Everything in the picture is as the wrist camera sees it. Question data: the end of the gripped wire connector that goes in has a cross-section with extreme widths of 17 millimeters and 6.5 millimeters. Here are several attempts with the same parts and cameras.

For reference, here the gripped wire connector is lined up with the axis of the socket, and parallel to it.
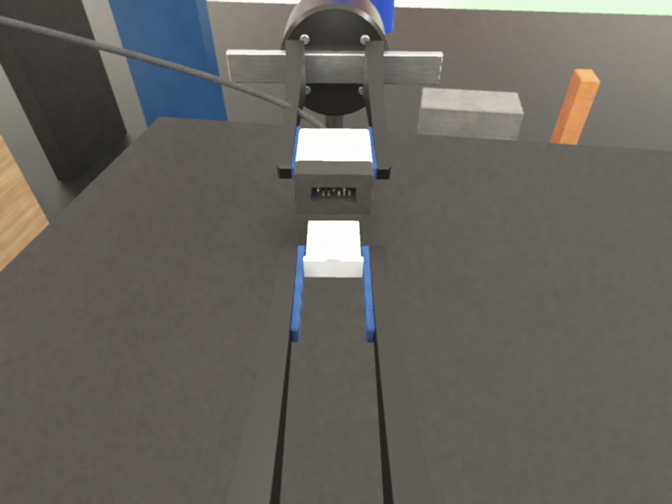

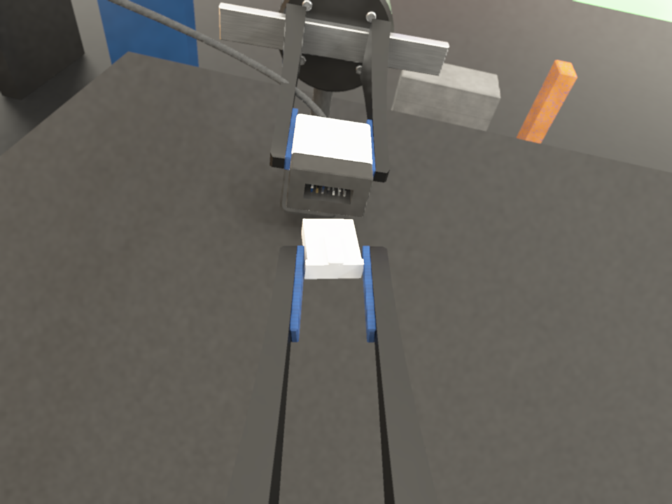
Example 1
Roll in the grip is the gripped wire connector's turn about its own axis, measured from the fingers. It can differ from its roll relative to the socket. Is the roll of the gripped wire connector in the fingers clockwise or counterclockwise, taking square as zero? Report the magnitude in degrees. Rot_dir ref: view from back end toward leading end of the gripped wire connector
Clockwise, 8°

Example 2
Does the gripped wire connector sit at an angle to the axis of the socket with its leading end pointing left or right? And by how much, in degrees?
Left, 9°

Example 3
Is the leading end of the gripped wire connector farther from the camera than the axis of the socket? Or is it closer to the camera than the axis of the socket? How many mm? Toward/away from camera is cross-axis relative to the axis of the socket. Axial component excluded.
Farther, 2.9 mm

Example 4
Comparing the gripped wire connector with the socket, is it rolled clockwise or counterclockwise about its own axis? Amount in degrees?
Counterclockwise, 1°
